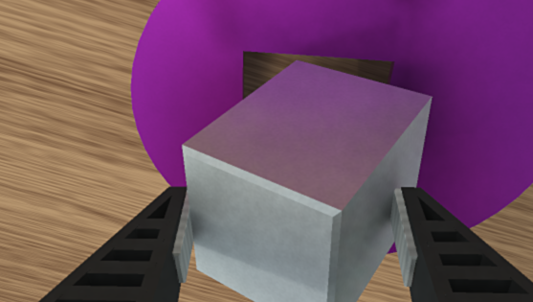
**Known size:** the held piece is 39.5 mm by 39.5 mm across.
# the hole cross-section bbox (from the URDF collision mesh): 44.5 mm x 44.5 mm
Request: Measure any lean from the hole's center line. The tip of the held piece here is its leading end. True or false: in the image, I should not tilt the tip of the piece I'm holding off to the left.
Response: False
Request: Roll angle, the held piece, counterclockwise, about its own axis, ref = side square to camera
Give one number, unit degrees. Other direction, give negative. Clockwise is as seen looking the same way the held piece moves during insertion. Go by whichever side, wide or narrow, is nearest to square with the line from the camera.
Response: 30
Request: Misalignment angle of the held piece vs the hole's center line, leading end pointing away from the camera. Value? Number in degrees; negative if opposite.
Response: 9
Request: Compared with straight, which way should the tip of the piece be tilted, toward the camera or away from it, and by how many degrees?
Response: Toward the camera, 9°
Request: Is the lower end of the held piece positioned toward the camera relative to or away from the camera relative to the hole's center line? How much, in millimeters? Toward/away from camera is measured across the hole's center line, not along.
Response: Toward, 3 mm
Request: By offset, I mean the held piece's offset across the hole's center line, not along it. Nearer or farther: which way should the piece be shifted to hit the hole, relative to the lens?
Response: Farther
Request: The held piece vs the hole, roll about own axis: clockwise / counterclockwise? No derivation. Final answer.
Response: Counterclockwise
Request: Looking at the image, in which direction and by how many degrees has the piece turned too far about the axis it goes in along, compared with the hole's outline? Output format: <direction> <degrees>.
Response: counterclockwise 5
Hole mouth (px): (311, 114)
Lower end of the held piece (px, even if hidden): (356, 135)
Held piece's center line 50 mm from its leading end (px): (260, 240)
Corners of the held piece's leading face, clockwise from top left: (302, 63), (428, 97), (409, 207), (299, 165)
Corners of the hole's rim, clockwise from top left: (242, 50), (394, 61), (370, 170), (241, 159)
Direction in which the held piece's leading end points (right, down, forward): [0.57, -0.45, 0.69]
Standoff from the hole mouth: 14 mm
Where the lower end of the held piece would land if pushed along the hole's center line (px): (353, 105)
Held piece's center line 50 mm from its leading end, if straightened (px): (368, 286)
